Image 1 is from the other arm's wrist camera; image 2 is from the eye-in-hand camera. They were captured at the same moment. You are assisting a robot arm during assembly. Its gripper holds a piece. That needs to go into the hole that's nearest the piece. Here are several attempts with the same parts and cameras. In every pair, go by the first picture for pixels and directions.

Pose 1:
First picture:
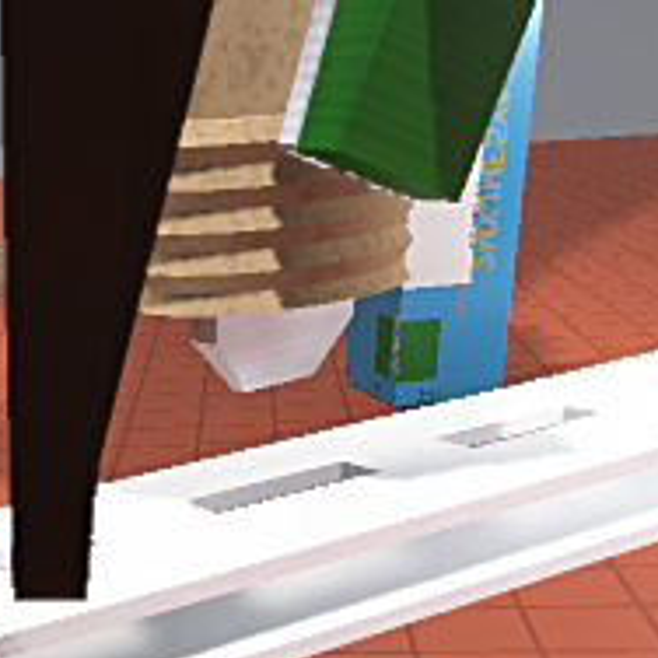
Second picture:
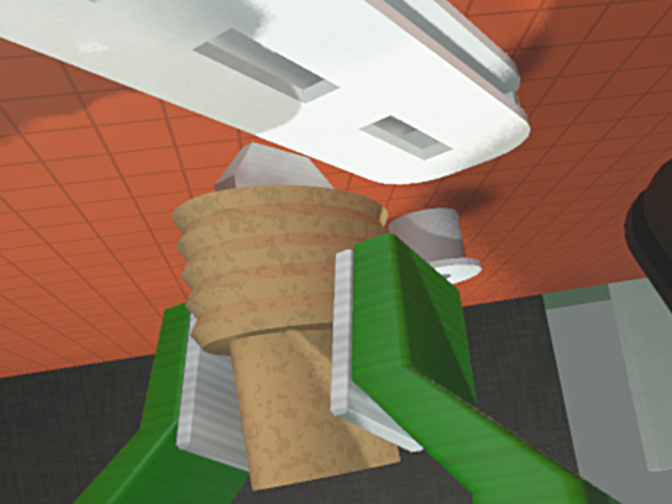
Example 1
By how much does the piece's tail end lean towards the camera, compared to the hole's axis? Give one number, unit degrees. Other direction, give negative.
0

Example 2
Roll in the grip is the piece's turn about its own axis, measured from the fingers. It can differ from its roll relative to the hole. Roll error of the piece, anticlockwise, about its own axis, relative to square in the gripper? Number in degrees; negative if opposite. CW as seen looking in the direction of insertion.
+6

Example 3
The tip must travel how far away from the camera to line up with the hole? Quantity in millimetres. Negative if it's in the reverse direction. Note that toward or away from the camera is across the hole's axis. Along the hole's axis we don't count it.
-1.3

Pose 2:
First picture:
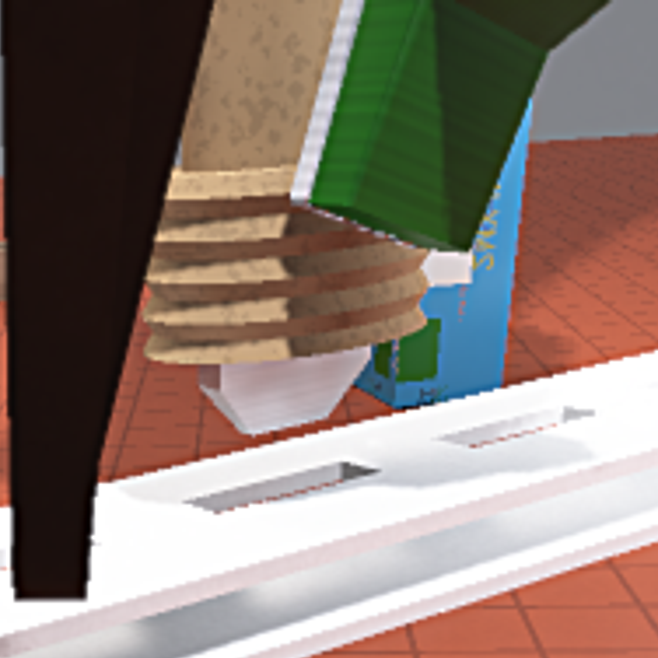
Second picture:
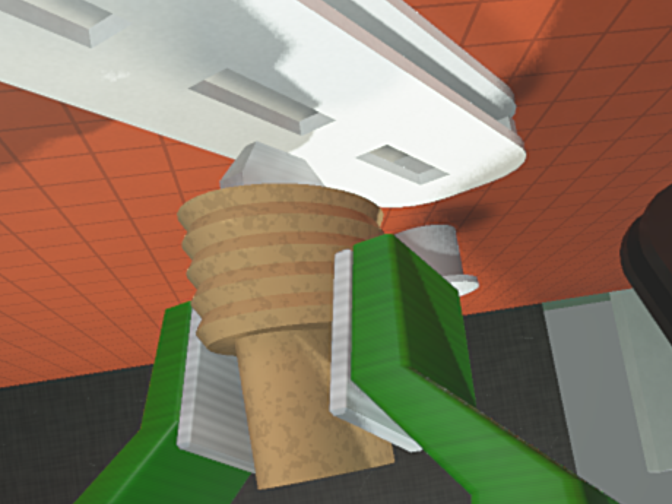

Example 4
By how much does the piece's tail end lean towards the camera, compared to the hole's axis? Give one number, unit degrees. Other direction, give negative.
0

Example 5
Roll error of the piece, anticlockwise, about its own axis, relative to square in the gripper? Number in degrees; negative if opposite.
0

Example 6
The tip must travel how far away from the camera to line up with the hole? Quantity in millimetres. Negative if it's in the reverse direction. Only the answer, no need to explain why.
0.0
